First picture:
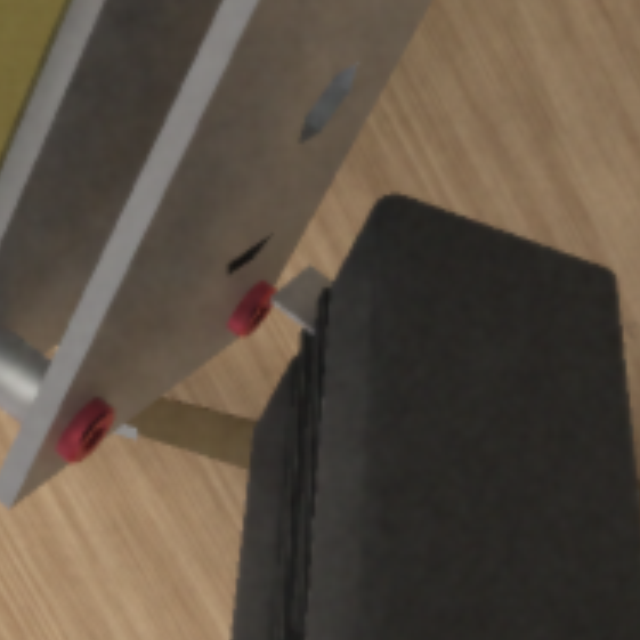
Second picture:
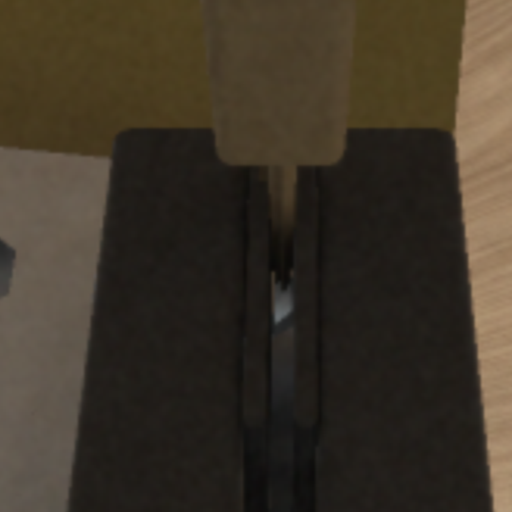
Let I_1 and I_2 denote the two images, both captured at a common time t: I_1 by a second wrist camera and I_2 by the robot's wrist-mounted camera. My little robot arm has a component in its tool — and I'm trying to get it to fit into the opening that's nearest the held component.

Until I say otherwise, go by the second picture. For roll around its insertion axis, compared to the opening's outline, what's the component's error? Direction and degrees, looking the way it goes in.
Counterclockwise 6°

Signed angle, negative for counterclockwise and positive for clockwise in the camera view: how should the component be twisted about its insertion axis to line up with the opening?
6°
